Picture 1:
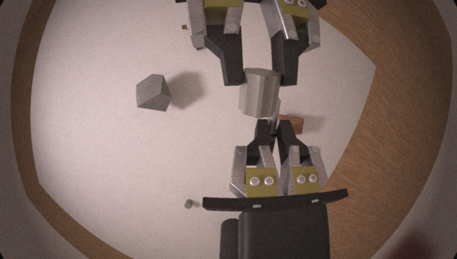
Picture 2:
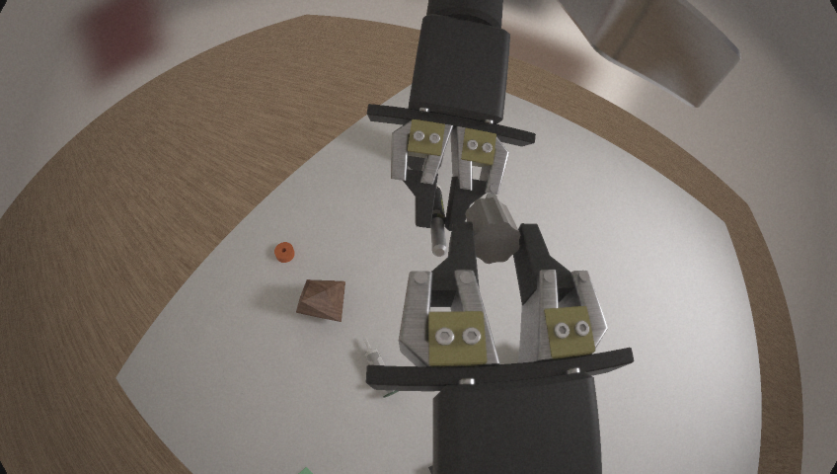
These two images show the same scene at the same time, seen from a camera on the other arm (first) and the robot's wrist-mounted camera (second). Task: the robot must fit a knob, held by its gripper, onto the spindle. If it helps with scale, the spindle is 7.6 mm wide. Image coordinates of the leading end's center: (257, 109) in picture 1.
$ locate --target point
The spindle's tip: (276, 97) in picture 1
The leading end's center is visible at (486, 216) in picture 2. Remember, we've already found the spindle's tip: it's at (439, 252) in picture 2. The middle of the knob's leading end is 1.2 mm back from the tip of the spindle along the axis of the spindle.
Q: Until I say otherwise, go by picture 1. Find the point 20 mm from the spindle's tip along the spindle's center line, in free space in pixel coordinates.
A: (279, 70)
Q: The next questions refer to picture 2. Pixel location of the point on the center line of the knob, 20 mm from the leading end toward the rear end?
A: (495, 241)
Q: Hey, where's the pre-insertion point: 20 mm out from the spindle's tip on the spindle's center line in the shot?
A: (442, 280)
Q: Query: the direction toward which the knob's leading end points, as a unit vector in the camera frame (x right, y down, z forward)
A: [0.02, -0.56, 0.83]
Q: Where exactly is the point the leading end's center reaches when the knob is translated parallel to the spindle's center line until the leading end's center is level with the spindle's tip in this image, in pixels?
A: (486, 215)
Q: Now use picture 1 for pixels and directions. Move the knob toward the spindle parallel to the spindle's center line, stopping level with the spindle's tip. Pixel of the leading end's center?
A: (256, 111)
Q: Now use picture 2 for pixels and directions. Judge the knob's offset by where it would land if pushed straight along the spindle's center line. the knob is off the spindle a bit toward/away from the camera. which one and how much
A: toward, 15.1 mm
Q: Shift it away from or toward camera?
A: Away
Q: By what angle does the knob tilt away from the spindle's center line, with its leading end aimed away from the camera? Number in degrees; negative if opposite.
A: 0
